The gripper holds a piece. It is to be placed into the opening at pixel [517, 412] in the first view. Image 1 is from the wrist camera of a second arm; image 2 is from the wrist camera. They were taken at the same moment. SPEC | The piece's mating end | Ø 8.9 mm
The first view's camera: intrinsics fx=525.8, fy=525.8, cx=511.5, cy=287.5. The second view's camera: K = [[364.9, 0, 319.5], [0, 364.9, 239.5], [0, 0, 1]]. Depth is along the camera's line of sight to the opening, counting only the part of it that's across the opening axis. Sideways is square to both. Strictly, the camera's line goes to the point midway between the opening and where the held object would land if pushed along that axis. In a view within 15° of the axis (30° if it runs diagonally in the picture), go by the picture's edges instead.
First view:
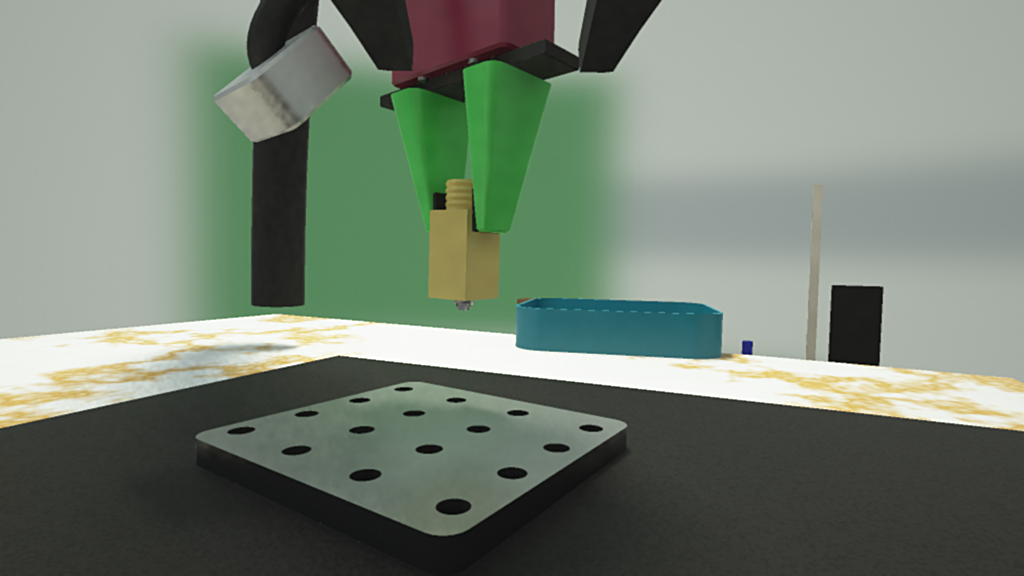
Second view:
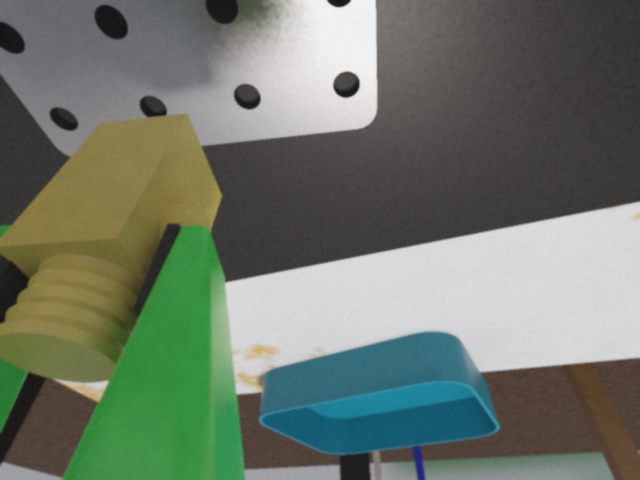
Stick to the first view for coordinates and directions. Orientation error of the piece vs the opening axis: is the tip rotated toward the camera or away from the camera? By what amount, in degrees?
1 degree away
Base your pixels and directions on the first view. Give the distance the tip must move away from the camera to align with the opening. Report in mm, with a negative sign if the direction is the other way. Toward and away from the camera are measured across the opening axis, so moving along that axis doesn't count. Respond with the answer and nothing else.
-7.9
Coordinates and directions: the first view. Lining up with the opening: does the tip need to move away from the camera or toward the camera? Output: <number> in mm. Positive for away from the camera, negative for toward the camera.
-7.9
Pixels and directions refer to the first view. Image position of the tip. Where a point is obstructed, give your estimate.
x=463, y=309
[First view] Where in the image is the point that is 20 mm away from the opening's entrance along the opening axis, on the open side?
x=518, y=370
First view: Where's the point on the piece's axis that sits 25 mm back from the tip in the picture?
x=464, y=256
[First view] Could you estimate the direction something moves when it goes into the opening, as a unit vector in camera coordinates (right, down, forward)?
[-0.02, 1.00, 0.05]
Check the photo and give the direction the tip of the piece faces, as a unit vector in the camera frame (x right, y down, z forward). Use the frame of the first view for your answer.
[-0.03, 1.00, 0.07]
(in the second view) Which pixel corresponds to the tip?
x=172, y=150
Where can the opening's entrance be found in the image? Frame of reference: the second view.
x=153, y=108
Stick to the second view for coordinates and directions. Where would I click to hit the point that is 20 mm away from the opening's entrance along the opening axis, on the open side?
x=135, y=136
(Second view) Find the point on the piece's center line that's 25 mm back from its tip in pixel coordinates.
x=139, y=212
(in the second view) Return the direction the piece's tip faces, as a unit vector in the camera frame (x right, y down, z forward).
[0.03, -0.73, 0.68]
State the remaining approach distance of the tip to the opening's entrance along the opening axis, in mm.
46.9 mm
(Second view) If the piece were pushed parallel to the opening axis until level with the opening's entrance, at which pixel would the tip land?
x=209, y=76
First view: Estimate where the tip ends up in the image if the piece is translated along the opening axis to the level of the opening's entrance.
x=462, y=407
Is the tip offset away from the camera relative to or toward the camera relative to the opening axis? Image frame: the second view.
toward
